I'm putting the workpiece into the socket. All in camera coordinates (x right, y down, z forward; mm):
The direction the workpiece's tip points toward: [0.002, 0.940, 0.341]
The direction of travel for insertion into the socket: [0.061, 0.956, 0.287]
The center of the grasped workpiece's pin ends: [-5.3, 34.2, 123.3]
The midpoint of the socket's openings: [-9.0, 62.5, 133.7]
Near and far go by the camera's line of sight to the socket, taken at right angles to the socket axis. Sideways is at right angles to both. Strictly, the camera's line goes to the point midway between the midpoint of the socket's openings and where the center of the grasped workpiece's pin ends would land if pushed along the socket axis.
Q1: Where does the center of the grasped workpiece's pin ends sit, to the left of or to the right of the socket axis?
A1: Right

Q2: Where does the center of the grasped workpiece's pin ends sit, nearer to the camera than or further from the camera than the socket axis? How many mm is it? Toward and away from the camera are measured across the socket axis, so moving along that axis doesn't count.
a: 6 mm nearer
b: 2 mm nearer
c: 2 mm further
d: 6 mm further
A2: b

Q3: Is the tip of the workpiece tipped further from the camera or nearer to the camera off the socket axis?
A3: Further

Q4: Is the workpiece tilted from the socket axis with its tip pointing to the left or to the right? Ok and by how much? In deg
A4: 3.0 degrees left
